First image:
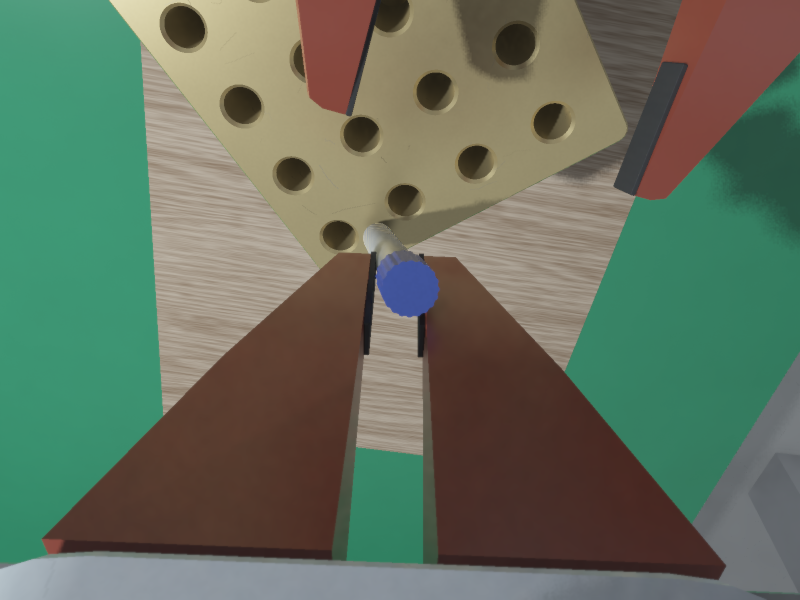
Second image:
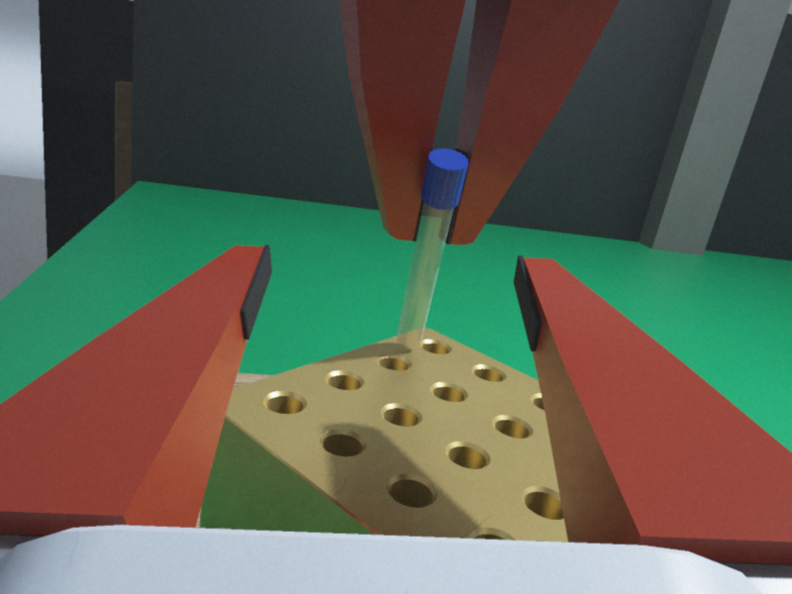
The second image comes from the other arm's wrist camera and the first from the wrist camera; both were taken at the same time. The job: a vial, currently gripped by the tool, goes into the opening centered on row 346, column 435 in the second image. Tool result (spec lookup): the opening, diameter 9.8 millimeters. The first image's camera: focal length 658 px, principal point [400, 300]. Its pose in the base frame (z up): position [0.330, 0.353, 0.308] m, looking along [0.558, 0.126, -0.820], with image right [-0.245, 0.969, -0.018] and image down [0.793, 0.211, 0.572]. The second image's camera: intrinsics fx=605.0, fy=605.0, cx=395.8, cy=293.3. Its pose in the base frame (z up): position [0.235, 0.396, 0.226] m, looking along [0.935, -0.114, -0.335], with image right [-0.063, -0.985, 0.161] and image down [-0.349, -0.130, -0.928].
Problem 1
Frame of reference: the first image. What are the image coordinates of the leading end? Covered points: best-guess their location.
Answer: [377, 237]
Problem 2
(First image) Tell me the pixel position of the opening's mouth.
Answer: [339, 237]
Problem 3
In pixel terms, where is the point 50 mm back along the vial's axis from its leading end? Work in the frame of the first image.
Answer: [397, 268]
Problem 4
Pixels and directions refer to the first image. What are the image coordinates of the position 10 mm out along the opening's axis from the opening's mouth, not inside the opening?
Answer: [335, 255]
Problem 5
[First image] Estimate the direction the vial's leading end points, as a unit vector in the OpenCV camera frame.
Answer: [-0.12, -0.23, 0.97]
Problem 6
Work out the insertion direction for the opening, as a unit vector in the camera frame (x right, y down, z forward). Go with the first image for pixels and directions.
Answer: [0.02, -0.57, 0.82]
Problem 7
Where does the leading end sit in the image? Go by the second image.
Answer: [408, 340]
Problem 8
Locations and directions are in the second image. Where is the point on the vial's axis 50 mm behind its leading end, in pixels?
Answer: [434, 222]
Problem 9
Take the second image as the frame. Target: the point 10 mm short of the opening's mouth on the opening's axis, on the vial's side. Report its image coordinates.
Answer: [441, 320]
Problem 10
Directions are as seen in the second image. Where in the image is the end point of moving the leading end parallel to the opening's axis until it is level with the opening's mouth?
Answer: [407, 348]
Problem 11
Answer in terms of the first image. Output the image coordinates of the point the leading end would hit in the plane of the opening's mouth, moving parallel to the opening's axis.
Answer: [378, 232]
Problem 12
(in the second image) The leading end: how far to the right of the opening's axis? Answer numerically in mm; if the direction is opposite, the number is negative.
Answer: -9.6
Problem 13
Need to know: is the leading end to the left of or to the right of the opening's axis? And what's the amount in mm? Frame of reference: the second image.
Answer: left, 9.6 mm
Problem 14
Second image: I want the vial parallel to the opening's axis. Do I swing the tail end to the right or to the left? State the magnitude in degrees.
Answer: left, 1.8°
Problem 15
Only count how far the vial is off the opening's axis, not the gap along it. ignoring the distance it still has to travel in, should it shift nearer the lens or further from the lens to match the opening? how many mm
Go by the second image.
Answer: further from the lens, 6.5 mm
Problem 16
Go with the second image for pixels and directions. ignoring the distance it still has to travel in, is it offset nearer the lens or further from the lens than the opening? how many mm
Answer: nearer the lens, 6.5 mm
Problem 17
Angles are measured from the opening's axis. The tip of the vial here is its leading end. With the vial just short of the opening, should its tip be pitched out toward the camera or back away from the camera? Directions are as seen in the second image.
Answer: Out toward the camera
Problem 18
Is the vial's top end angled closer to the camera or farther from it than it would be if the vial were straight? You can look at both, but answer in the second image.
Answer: It's angled closer to the camera.
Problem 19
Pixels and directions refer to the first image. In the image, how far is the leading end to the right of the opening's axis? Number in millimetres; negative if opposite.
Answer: 11.0
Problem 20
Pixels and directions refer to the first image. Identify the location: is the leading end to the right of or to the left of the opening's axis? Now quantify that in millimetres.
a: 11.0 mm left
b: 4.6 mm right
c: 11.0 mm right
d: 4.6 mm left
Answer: c
